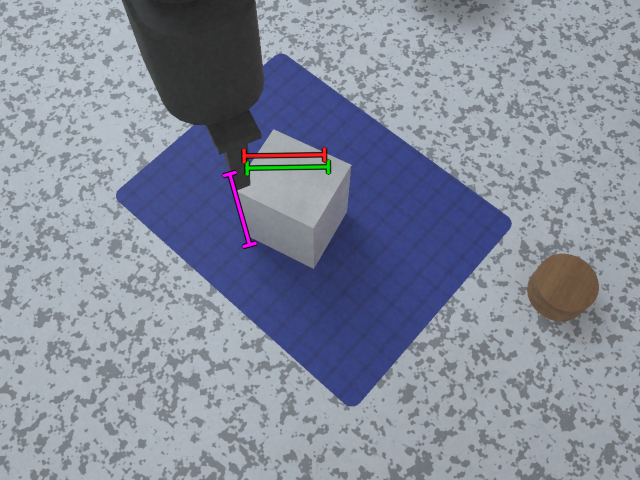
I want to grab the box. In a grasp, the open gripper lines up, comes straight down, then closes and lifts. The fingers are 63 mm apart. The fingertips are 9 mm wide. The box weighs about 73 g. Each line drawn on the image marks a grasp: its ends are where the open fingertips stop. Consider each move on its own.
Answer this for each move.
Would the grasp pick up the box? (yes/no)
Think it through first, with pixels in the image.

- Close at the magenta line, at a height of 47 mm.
Open fingertips: (229, 173) and (249, 244)
Way in: clear.
The fingers overlap it by 29 mm from their tips.
They meet a corner or a slope.
That's too steep for friction to hold.
Answer: no

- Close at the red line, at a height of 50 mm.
Open fingertips: (244, 156) and (324, 154)
Way in: clear.
The fingers overlap it by 26 mm from their tips.
They meet a corner or a slope.
That's too steep for friction to hold.
Answer: no
